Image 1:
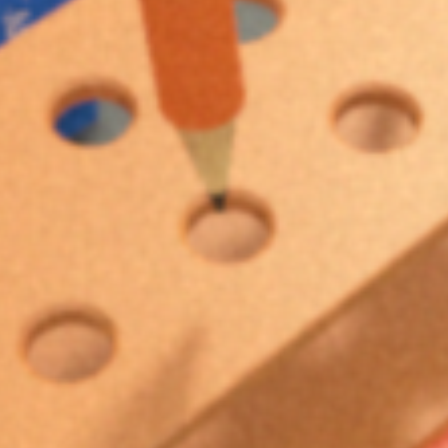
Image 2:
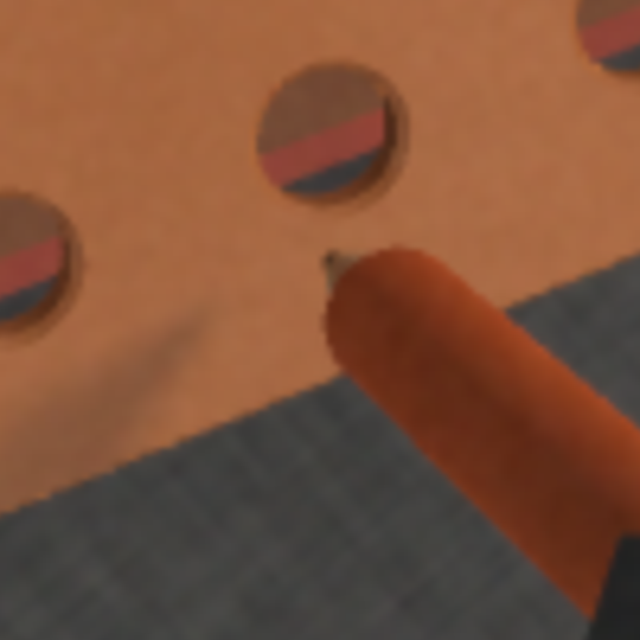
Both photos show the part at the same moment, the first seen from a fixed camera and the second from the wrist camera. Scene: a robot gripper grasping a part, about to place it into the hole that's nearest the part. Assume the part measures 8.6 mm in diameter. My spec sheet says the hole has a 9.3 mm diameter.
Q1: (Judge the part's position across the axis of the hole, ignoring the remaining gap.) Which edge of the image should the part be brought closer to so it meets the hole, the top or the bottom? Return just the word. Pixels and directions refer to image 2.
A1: top
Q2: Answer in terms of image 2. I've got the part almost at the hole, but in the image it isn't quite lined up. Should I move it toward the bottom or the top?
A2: top
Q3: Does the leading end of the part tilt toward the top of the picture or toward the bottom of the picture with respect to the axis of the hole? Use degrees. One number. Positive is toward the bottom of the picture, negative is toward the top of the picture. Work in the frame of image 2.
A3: 5.6
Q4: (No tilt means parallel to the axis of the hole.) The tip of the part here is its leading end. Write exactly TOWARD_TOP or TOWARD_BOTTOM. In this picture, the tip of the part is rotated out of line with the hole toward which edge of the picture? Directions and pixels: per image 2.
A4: TOWARD_BOTTOM
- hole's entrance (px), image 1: (227, 225)
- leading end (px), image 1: (220, 211)
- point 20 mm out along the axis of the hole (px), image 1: (219, 100)
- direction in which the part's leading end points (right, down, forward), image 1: [0.03, 0.59, 0.81]
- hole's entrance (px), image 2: (330, 141)
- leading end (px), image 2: (330, 258)
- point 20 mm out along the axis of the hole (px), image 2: (423, 238)
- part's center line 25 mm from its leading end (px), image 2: (437, 357)
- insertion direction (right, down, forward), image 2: [-0.34, -0.28, 0.90]
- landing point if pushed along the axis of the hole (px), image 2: (290, 214)
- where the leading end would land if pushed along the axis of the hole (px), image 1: (223, 265)
